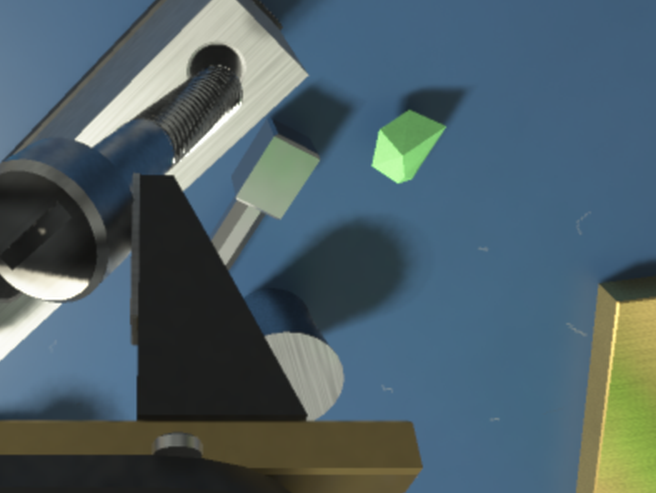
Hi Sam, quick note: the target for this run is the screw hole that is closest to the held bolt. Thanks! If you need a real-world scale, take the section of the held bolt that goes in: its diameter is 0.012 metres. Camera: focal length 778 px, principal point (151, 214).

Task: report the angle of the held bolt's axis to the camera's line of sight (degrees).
26
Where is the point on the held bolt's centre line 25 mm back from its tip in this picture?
(172, 127)
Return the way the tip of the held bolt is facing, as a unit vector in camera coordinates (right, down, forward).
[0.42, -0.41, 0.81]
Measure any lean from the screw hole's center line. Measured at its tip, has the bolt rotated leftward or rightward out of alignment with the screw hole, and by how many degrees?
Rightward, 24°
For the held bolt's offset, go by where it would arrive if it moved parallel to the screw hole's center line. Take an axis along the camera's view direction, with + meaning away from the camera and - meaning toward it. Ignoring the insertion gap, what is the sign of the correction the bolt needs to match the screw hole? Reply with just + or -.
+
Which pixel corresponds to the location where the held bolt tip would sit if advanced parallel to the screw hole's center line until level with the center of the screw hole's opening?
(212, 68)
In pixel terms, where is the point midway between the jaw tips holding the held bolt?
(57, 188)
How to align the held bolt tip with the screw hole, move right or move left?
right
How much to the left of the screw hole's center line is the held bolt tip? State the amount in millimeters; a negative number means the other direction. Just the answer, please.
0.7
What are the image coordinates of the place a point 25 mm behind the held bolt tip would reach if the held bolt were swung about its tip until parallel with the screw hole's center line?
(228, 130)
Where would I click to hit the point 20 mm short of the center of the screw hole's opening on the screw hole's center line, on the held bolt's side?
(223, 95)
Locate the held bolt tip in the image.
(218, 91)
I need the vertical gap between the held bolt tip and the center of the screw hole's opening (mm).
18.5
